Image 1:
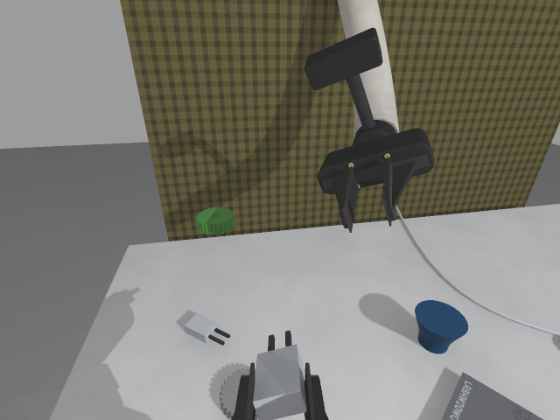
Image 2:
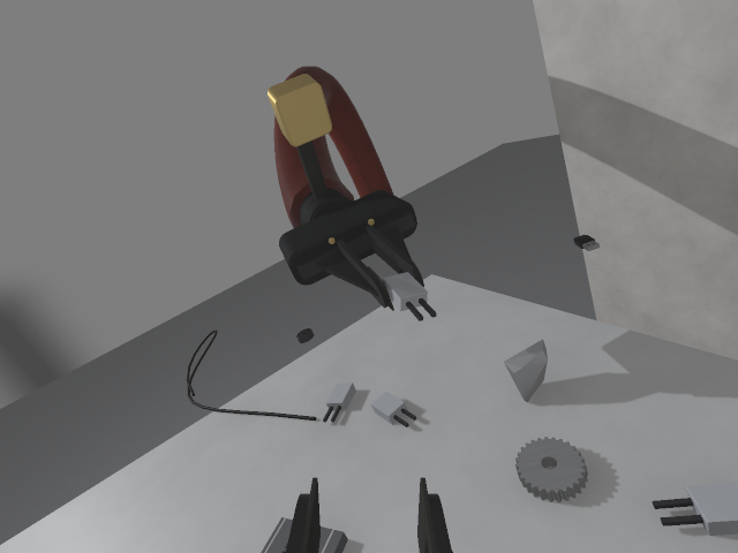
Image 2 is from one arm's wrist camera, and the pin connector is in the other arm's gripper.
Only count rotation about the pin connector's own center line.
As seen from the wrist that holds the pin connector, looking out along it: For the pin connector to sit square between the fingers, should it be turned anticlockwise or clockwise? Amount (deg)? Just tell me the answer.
clockwise, 15.9 degrees
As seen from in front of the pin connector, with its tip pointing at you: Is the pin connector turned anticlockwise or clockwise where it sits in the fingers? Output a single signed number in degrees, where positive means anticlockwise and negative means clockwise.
-15.9
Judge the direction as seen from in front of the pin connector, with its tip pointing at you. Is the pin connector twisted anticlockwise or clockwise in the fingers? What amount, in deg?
clockwise, 15.9 degrees
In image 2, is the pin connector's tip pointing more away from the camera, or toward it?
toward
